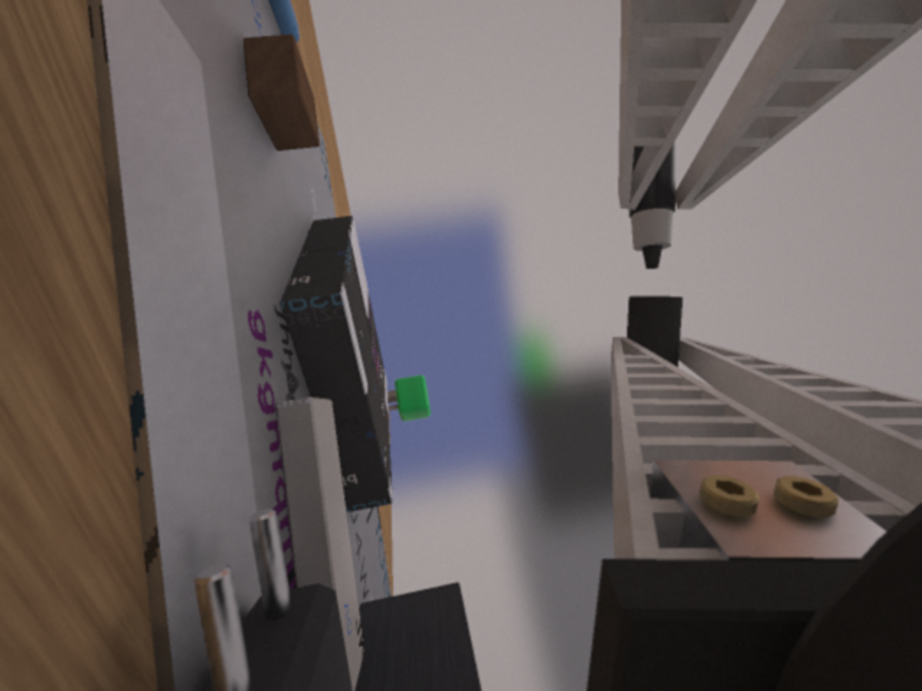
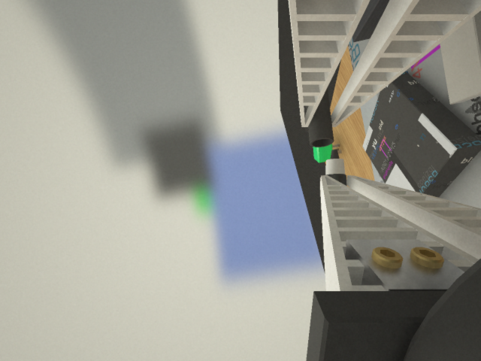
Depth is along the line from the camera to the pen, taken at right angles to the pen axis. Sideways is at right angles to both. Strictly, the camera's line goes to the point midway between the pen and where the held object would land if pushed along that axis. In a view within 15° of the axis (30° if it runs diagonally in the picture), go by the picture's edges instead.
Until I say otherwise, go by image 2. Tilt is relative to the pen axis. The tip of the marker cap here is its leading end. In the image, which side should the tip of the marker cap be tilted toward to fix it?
Left
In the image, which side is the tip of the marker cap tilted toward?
Right
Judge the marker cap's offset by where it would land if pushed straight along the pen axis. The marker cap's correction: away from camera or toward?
Toward the camera.
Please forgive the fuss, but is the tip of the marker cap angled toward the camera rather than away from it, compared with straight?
Yes
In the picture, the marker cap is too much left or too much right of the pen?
Too much left
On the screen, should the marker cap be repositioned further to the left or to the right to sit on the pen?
It should be repositioned further to the right.
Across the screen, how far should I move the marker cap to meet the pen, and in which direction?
7.2 mm to the right
